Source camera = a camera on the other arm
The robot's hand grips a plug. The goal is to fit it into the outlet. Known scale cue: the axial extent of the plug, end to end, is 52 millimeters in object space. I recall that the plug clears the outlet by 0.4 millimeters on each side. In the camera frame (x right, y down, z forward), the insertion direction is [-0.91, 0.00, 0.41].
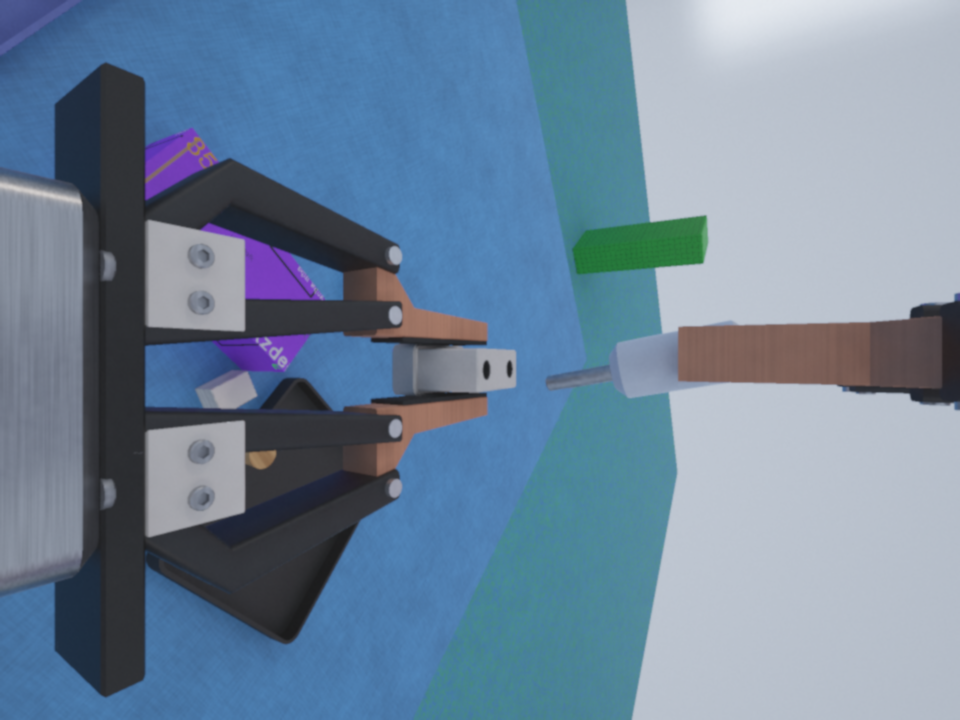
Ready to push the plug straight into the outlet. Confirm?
No. Tilt the plug's tail end 11° toward the bottom of the picture, pivoting on its tip. Move the plug 3.8 mm toward the top of the picture and 2.7 mm nearer to the camera. Then guide it straight in.
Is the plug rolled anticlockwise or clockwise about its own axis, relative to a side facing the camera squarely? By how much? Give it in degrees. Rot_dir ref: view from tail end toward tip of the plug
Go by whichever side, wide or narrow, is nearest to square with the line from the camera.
1° clockwise
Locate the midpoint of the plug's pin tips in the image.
(557, 382)
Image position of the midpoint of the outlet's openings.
(498, 369)
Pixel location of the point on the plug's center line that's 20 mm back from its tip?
(623, 371)
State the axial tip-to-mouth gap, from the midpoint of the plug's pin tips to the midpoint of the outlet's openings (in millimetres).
18.0
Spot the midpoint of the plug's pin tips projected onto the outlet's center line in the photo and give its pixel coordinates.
(554, 369)
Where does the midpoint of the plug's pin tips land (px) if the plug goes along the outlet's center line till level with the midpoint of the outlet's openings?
(501, 381)
